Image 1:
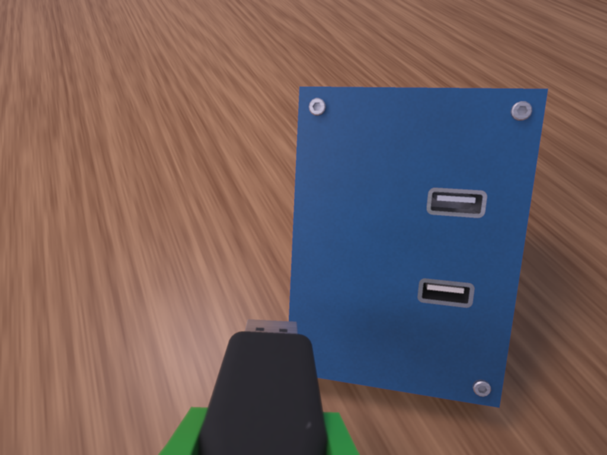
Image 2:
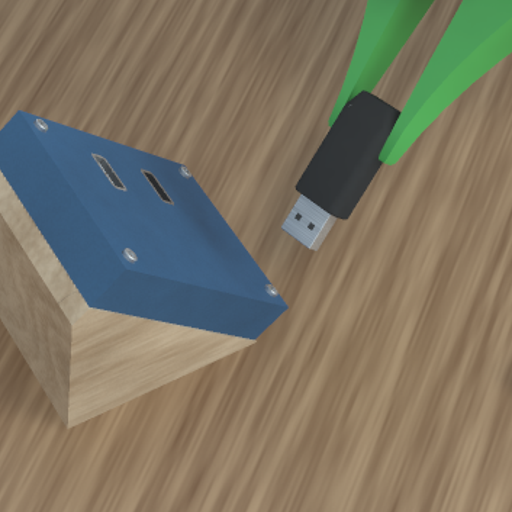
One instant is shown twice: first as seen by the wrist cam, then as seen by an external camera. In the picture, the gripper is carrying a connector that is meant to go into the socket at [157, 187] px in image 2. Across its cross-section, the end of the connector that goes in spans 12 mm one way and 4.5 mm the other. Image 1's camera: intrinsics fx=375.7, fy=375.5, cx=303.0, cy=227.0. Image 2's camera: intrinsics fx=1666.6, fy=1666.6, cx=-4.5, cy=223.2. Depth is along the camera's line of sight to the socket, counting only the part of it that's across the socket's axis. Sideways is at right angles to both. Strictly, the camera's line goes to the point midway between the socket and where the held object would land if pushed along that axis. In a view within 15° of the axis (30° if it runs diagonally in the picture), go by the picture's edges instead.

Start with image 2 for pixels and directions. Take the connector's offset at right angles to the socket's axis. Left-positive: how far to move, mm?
40.6 mm
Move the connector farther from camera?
Yes
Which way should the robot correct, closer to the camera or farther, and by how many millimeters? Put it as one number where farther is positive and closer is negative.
+15.3 mm
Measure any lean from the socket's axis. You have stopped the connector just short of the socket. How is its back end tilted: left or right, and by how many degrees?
Left, 14°
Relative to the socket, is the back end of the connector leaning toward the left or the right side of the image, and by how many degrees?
Toward the left side, 14 degrees
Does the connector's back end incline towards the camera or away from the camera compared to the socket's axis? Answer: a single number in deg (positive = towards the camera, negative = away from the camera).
-7
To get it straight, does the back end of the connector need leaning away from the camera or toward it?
Toward the camera
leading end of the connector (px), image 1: (271, 328)
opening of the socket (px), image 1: (445, 292)
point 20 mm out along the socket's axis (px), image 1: (459, 321)
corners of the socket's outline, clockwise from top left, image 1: (423, 282), (470, 287), (468, 303), (421, 298)
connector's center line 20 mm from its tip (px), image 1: (268, 372)
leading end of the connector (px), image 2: (298, 239)
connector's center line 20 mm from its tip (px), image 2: (334, 180)
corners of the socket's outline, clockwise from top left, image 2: (142, 171), (151, 174), (171, 202), (163, 200)
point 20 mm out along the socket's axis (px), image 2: (201, 141)
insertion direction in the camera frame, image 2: [-0.63, 0.68, 0.39]
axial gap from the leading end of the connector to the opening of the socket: 0.0236 m
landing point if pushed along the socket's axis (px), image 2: (242, 293)
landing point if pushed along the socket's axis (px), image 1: (294, 296)
